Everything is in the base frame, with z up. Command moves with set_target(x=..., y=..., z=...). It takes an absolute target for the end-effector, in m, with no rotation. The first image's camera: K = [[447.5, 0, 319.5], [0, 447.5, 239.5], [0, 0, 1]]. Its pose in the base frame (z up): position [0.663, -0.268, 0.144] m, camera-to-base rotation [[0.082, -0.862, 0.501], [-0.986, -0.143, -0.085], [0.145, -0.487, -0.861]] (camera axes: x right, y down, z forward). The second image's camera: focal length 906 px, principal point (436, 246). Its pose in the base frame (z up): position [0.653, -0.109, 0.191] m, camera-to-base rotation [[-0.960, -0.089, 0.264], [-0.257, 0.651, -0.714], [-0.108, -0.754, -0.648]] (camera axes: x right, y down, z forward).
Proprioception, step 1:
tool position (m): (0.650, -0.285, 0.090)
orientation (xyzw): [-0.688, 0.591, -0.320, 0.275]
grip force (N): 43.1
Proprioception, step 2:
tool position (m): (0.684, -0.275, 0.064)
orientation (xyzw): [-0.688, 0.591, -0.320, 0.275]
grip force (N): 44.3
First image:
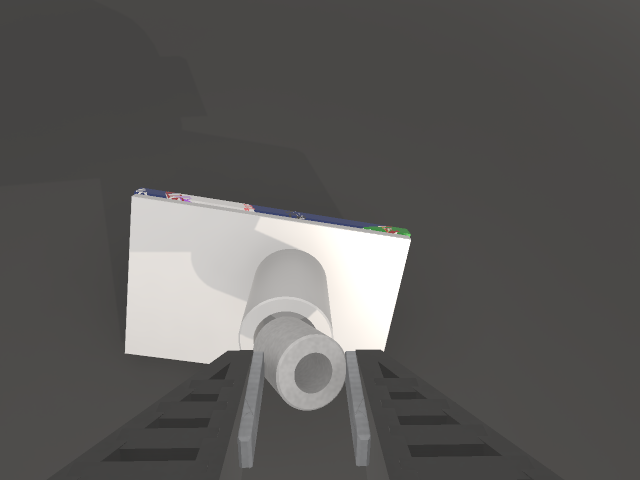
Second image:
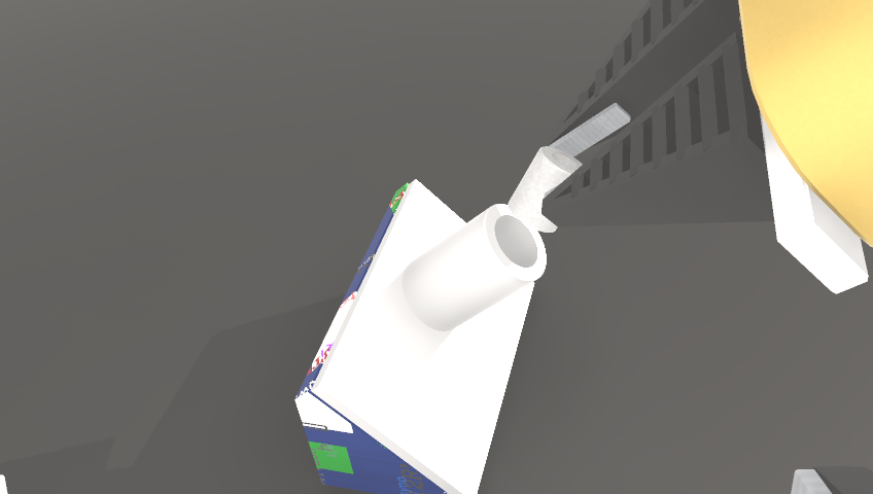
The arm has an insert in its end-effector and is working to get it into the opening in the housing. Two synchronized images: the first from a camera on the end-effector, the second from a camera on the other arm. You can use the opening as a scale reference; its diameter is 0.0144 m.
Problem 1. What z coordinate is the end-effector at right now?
0.064
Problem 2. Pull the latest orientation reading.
[-0.688, 0.591, -0.320, 0.275]
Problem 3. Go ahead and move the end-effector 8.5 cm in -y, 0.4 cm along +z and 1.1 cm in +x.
set_target(x=0.695, y=-0.360, z=0.068)
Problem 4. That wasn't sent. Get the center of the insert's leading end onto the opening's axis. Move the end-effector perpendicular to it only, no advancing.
set_target(x=0.682, y=-0.275, z=0.061)
